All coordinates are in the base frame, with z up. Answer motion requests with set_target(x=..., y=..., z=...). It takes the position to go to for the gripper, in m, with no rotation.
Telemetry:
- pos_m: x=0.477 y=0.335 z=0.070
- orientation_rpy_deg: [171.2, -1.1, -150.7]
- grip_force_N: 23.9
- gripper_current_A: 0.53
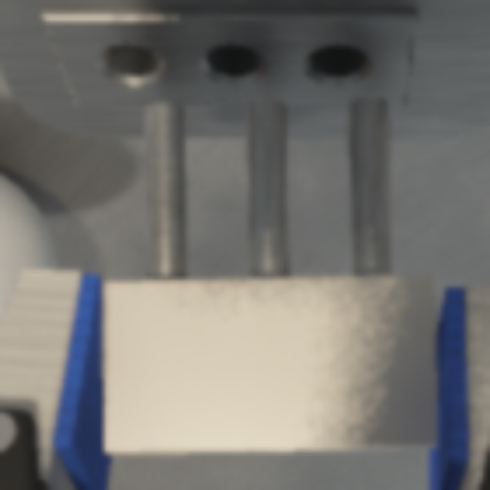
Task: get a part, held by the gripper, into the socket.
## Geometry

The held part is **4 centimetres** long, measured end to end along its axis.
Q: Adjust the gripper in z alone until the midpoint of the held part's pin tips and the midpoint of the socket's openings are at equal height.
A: set_target(x=0.477, y=0.335, z=0.067)
